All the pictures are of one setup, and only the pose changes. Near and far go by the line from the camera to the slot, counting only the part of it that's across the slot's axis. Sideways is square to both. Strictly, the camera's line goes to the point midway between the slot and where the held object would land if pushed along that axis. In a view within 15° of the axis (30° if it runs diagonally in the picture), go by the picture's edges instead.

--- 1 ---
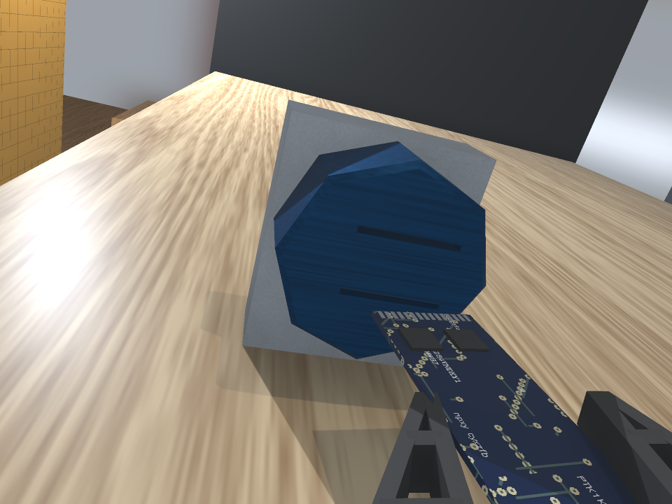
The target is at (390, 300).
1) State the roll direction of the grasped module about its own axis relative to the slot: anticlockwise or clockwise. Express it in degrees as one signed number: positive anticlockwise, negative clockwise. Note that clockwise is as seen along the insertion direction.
1.8
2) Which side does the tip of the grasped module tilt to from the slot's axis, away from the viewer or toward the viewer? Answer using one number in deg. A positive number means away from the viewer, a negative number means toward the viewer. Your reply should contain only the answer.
-5.6
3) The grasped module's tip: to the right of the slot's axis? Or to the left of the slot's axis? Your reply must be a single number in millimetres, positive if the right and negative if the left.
6.4
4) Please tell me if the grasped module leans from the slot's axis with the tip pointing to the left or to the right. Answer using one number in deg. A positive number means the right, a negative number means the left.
-7.2
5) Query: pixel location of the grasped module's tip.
(421, 314)
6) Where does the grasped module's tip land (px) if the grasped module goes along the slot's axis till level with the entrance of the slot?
(411, 295)

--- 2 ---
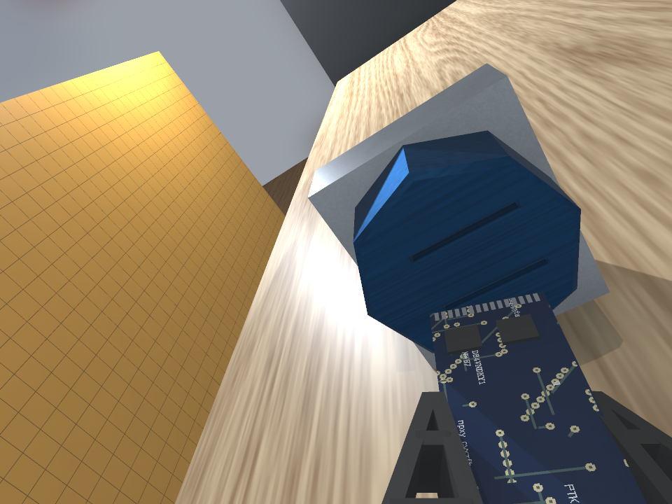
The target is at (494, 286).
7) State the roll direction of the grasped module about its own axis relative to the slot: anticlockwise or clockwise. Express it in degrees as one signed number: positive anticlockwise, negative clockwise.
-15.6
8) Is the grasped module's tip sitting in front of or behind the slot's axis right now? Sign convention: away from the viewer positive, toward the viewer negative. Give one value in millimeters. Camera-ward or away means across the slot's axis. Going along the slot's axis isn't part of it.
1.0
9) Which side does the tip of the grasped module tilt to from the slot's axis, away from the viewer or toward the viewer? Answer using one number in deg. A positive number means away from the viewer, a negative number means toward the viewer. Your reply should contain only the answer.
-0.4
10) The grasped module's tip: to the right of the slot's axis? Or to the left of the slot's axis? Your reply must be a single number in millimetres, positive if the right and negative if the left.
-4.4
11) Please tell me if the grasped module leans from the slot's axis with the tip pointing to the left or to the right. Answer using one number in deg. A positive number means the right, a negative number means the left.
2.5
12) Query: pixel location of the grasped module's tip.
(485, 304)
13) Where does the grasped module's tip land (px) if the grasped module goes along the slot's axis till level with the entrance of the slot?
(481, 294)

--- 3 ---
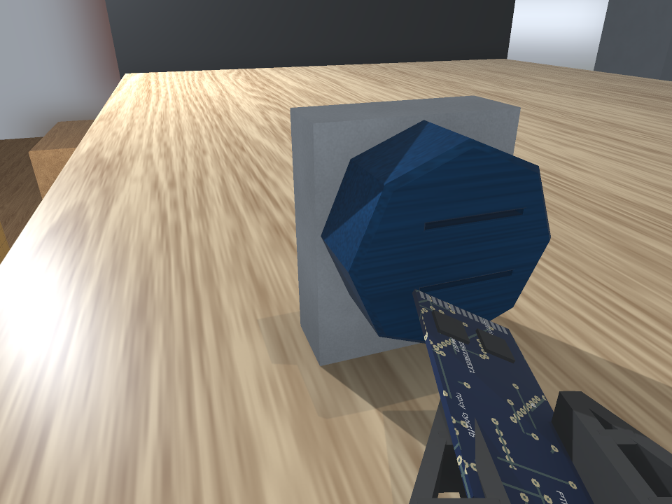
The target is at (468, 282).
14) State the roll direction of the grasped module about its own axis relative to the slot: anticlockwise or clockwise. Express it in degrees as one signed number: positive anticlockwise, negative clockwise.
-26.1
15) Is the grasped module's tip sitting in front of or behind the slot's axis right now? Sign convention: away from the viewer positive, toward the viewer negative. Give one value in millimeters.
-1.1
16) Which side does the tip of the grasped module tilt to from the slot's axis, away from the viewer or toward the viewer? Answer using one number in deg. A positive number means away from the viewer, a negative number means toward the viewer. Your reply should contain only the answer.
13.5
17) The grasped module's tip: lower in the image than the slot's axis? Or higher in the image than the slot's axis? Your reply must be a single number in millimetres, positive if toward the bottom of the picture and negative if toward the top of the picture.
7.8
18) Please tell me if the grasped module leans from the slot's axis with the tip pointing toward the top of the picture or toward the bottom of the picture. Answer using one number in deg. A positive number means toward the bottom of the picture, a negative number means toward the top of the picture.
-13.4
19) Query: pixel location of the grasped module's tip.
(461, 310)
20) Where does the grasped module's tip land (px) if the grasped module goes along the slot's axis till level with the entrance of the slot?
(448, 299)
